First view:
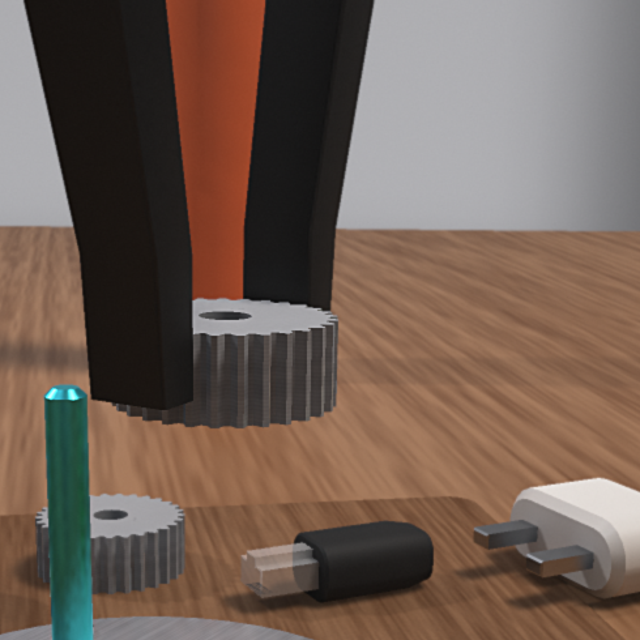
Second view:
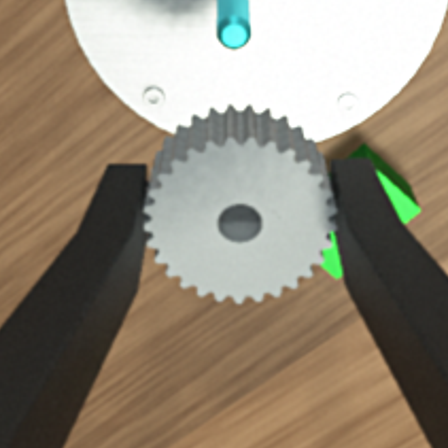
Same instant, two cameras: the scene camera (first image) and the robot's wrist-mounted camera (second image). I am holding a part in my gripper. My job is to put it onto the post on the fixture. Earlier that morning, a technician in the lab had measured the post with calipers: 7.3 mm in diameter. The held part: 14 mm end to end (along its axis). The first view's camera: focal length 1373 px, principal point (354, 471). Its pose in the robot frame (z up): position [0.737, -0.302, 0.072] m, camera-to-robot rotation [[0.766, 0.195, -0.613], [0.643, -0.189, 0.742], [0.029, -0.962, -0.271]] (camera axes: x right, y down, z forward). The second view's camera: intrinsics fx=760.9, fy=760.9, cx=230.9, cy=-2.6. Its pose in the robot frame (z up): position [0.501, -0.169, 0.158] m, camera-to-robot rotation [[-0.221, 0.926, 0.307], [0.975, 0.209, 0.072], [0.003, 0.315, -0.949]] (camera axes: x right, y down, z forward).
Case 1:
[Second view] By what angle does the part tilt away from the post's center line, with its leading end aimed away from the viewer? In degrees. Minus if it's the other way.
0

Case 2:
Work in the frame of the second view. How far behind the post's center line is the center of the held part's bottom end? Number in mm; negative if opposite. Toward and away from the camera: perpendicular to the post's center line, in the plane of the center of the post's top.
31.5

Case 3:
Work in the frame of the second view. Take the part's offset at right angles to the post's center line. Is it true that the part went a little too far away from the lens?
Yes
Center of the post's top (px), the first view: (65, 387)
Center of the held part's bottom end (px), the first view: (224, 401)
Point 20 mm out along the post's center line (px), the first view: (62, 270)
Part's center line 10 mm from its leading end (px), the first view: (225, 340)
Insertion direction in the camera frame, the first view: [-0.03, 0.96, 0.27]
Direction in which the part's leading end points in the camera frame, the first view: [-0.03, 0.96, 0.27]
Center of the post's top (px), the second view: (234, 35)
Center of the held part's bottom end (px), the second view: (239, 182)
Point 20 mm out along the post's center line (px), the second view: (234, 79)
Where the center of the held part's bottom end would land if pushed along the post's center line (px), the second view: (239, 178)
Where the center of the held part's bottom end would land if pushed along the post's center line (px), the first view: (224, 409)
